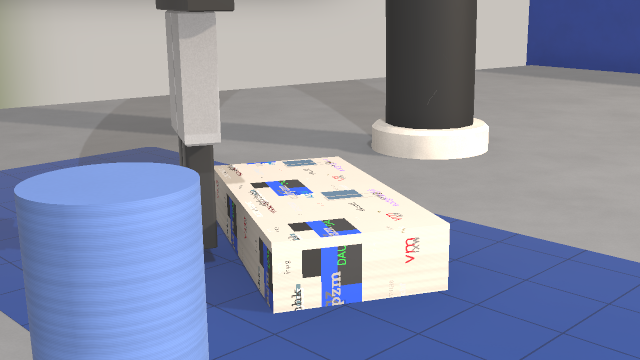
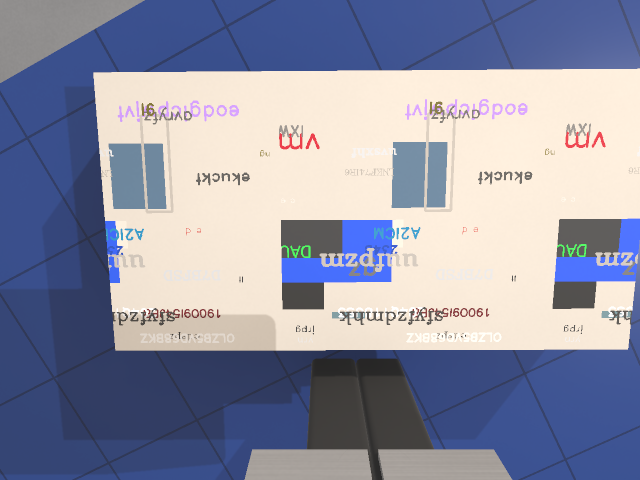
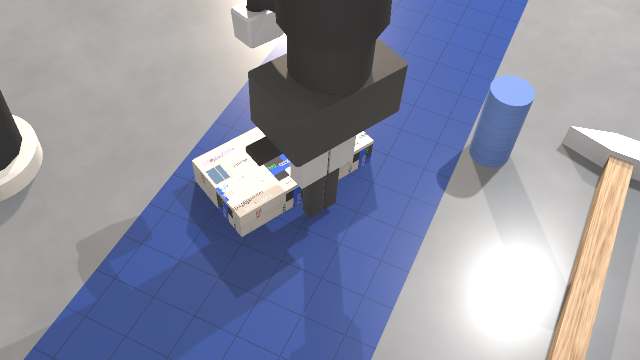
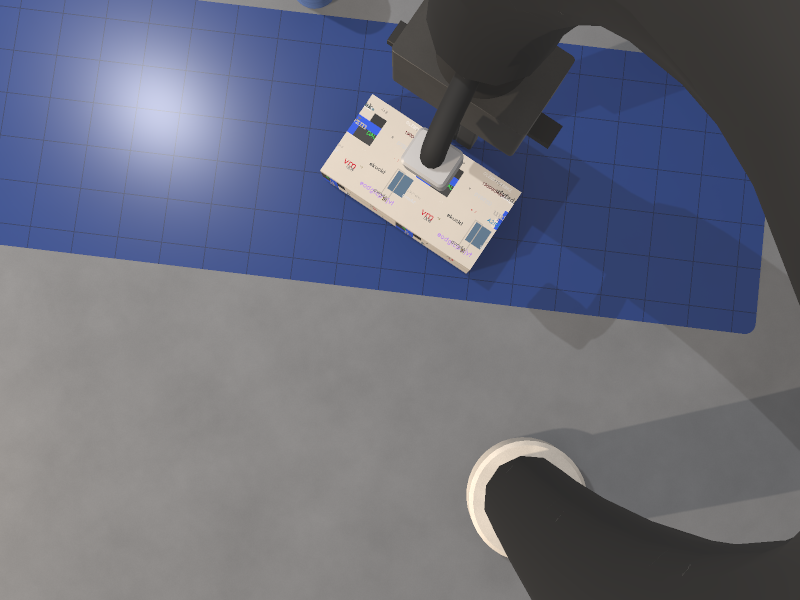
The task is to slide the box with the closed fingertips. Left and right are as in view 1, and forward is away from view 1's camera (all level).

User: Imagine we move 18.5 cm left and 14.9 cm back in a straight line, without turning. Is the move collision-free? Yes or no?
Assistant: No
